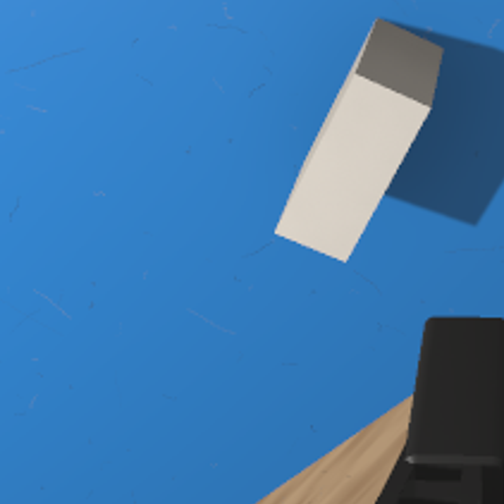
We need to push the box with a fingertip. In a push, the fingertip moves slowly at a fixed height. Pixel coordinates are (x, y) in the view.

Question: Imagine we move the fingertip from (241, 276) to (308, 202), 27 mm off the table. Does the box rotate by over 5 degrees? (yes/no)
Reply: no
